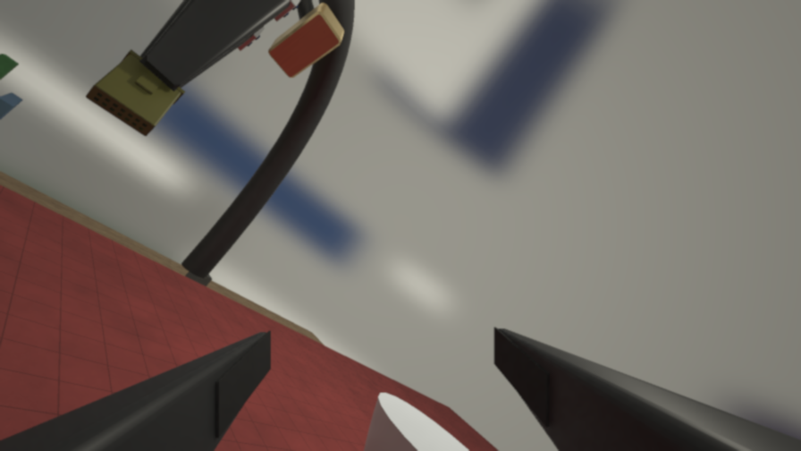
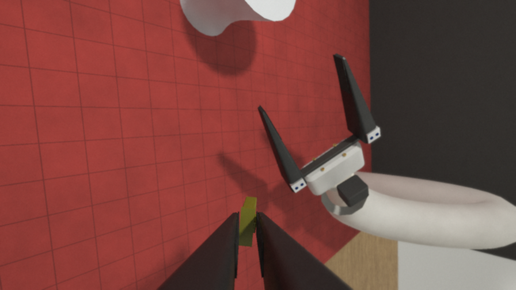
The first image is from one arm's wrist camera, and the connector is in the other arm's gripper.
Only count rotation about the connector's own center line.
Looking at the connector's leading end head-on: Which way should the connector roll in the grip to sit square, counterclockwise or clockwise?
Clockwise
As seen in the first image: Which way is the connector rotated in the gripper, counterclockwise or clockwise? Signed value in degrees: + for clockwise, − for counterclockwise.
-5
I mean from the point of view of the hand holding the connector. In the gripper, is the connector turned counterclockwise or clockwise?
Clockwise
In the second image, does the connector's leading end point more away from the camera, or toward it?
Away
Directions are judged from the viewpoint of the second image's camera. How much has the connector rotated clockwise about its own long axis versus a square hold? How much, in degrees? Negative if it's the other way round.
5
